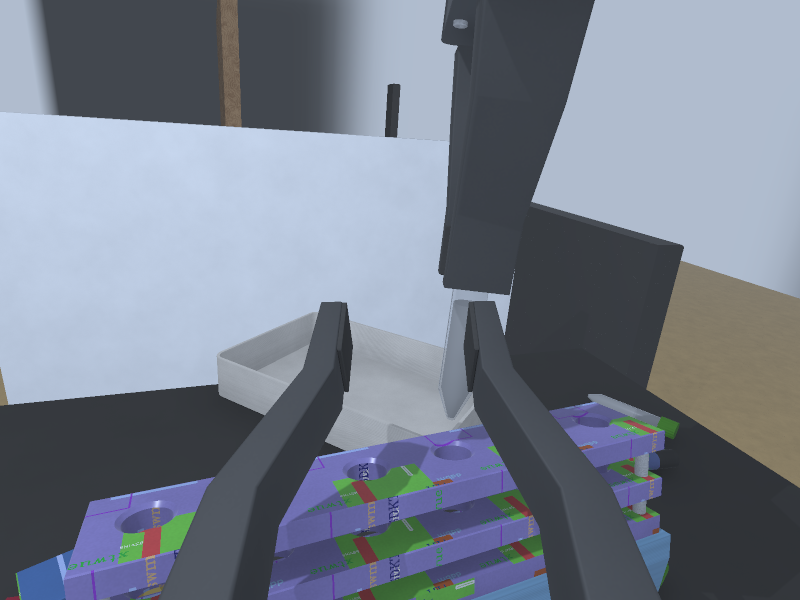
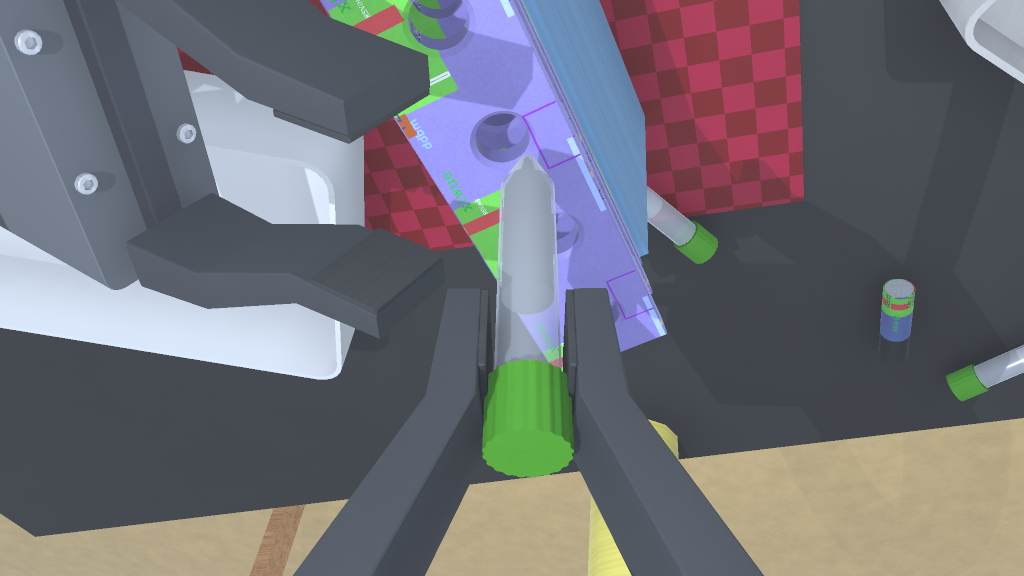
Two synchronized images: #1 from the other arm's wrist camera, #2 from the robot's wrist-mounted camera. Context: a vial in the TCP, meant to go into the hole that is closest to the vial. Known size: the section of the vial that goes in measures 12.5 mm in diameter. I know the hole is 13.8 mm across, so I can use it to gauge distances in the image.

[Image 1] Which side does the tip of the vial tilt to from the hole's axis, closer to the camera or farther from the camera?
Farther

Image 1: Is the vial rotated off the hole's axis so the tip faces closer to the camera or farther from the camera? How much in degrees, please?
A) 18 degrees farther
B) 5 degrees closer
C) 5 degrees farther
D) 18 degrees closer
C

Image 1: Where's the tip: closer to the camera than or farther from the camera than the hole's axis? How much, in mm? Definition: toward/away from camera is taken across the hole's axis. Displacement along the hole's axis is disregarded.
Farther, 5.0 mm

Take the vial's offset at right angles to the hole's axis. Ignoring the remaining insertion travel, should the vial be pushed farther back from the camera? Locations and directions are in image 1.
No.

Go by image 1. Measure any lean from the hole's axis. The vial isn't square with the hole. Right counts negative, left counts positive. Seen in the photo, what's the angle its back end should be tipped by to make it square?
8°
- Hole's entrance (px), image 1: [452, 450]
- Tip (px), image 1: [450, 418]
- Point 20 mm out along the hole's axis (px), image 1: [452, 397]
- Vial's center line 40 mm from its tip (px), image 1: [466, 316]
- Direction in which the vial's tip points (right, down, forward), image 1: [-0.12, 0.96, 0.24]
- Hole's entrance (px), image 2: [503, 141]
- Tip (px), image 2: [527, 159]
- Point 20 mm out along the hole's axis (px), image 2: [510, 183]
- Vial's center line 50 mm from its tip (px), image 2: [527, 317]
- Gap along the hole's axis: 10.2 mm
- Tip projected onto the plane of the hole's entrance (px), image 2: [523, 138]
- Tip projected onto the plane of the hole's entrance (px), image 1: [450, 444]
